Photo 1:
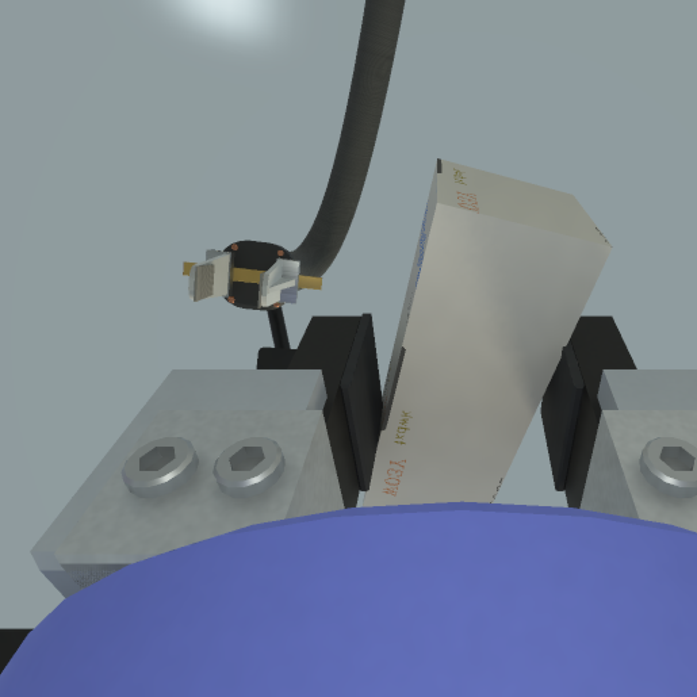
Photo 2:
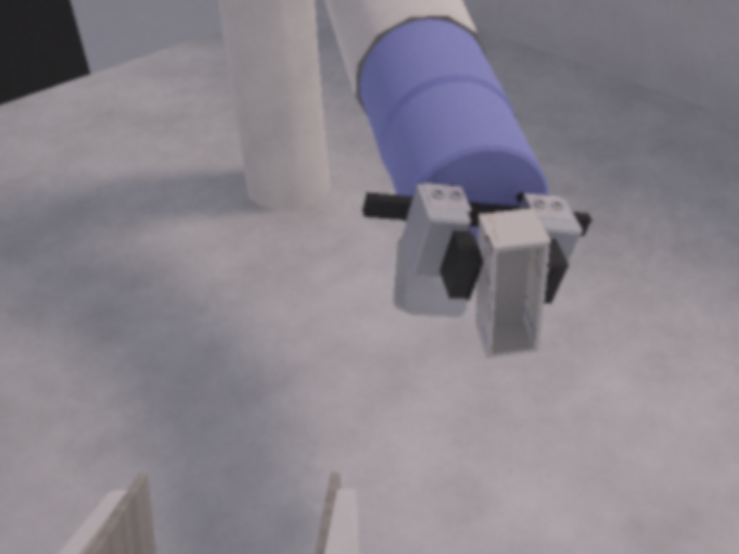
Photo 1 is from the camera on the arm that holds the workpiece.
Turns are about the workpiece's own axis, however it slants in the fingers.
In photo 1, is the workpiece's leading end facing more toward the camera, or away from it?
Away
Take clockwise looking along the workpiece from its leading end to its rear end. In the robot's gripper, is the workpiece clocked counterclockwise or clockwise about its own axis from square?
Counterclockwise
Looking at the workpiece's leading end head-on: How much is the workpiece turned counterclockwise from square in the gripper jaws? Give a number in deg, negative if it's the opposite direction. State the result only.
15
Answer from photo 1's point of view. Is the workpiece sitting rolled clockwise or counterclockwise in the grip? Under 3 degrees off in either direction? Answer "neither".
Clockwise
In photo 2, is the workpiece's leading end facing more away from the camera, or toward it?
Toward
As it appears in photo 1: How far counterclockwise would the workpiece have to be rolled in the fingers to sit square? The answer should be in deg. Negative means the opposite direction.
15
